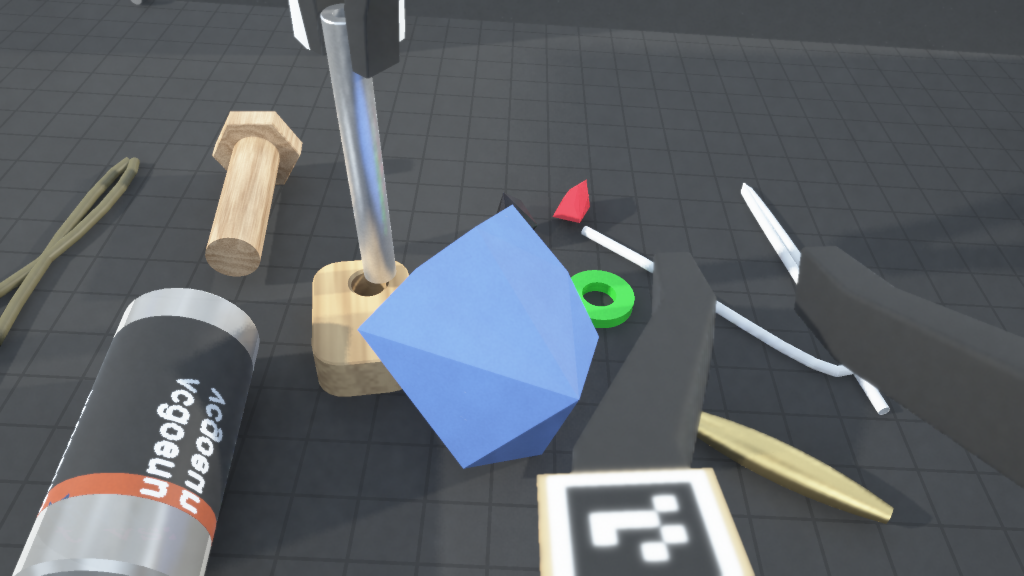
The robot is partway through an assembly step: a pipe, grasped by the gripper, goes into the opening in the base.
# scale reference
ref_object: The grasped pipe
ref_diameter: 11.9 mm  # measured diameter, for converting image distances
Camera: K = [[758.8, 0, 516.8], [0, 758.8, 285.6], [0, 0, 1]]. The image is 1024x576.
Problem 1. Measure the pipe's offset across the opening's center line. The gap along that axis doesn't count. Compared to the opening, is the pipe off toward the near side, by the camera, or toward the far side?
Toward the far side, 2 mm.
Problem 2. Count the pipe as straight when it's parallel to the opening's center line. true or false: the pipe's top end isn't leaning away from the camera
true
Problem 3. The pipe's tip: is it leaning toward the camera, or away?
away
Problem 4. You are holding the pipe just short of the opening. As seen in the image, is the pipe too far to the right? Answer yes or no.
Yes
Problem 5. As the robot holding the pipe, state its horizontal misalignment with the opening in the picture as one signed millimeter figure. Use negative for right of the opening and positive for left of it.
-5 mm
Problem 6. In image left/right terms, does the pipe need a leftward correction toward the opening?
Yes
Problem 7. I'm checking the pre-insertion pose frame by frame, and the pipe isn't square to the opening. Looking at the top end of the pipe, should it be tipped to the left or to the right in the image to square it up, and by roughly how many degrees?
To the right, about 2.2°
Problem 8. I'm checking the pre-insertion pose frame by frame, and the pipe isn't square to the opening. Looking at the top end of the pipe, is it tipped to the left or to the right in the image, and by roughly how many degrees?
To the left, about 2.2°
